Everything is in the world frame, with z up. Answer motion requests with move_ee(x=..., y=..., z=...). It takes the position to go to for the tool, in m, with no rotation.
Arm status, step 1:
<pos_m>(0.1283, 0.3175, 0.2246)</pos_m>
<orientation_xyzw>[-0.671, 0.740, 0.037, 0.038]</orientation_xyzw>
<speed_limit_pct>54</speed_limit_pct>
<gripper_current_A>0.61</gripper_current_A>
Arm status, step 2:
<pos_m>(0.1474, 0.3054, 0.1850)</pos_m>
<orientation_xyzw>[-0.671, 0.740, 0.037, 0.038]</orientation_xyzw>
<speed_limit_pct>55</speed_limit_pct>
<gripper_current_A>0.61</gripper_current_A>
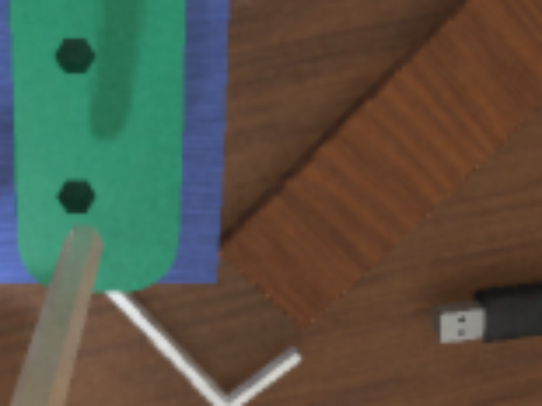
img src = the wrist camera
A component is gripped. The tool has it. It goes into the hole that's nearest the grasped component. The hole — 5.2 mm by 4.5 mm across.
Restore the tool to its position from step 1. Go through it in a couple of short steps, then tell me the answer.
Now at (0.1474, 0.3054, 0.1850)
Move by (-0.0191, 0.0121, 0.0396)
x: 0.1474 - 0.0191 = 0.1283
y: 0.3054 + 0.0121 = 0.3175
z: 0.1850 + 0.0396 = 0.2246
=> move_ee(x=0.1283, y=0.3175, z=0.2246)
